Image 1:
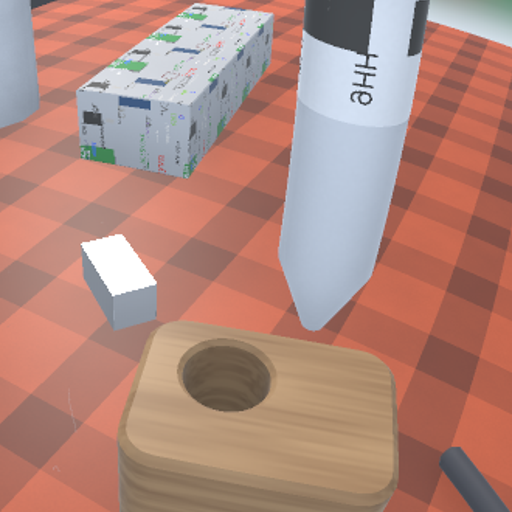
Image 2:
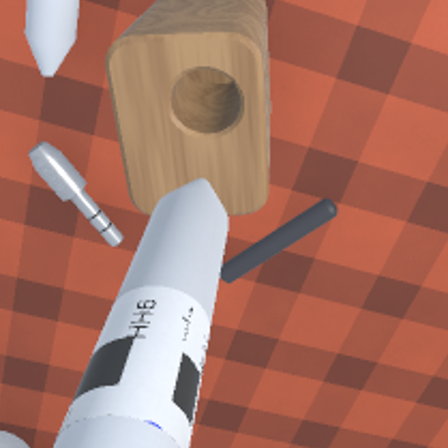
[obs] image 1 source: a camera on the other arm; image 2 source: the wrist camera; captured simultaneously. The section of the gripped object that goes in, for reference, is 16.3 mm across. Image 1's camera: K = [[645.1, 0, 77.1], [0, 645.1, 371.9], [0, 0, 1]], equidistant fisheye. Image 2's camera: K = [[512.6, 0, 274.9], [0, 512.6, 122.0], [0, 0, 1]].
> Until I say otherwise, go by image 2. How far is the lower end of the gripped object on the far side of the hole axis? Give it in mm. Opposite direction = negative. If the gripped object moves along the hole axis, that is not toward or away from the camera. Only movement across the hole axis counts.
13.3

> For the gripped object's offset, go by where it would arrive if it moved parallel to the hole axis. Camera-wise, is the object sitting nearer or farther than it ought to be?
farther

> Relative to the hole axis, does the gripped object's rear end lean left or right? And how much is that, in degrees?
2° left

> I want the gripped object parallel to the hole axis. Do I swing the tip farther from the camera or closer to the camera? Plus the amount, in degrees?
0°

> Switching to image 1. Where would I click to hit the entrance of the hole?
(227, 373)

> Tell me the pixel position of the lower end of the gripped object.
(311, 323)

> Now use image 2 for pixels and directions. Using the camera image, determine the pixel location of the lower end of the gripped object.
(201, 185)

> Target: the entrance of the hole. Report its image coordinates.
(205, 103)

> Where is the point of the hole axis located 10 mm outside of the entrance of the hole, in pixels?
(200, 120)

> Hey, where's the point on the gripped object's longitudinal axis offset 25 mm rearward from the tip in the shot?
(181, 252)

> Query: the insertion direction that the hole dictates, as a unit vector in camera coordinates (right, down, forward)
[0.00, -0.42, 0.91]

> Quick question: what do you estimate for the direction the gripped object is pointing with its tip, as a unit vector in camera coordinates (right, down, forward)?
[0.02, -0.41, 0.91]

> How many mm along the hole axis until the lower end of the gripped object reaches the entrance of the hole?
17.0 mm

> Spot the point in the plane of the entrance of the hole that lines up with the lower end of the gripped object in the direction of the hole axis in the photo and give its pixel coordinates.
(209, 151)

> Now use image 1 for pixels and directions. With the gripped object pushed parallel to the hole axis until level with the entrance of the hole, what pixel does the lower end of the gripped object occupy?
(295, 386)
